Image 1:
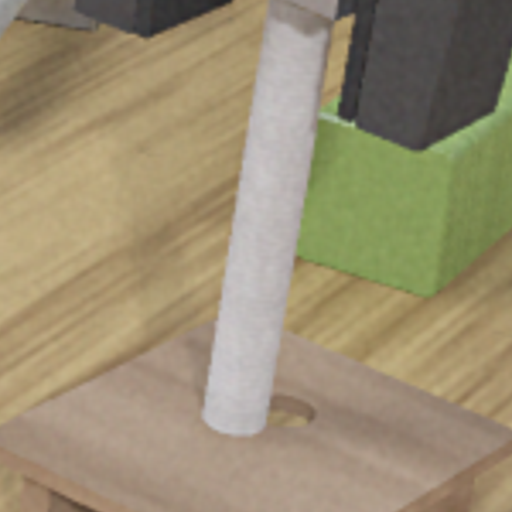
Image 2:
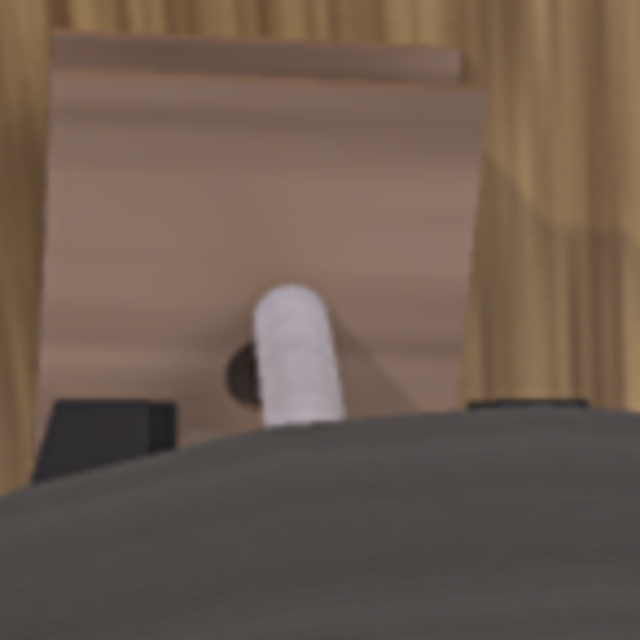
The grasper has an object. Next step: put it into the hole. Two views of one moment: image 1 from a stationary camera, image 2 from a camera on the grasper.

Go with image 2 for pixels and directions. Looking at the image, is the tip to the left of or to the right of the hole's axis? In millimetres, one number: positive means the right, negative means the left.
2.9
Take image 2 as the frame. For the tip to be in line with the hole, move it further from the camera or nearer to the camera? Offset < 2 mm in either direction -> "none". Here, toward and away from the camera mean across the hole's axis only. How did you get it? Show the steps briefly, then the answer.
Image 2: tip at [290, 320], hole at [264, 376]
Image 1: tip at [234, 418], hole at [281, 410]
Let g be the gap along the axis, d the offset away from image 2's camera, and s the offset to the right in image 2
s ≈ 2.9 mm
In image 2 it looks -3.5 mm out along the axis: 0.38 g + 0.92 d - 0.02 s = -3.5
In image 1 it looks -1.1 mm out along the axis: 0.88 g + 0.45 d + 0.13 s = -1.1
Solving: g = 0.3 mm, d = -3.9 mm
So: Further
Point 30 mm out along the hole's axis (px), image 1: [322, 76]
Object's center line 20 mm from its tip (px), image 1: [270, 202]
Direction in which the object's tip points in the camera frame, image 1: [-0.15, 0.82, 0.55]
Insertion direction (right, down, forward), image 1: [-0.10, 0.84, 0.53]
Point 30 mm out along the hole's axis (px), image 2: [307, 555]
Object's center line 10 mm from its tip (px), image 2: [297, 371]
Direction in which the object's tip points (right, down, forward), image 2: [0.00, -0.34, 0.94]
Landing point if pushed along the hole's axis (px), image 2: [290, 318]
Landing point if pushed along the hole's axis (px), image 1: [234, 421]
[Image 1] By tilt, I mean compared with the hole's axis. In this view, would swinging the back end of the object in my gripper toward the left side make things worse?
No
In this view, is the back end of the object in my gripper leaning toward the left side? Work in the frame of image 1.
No
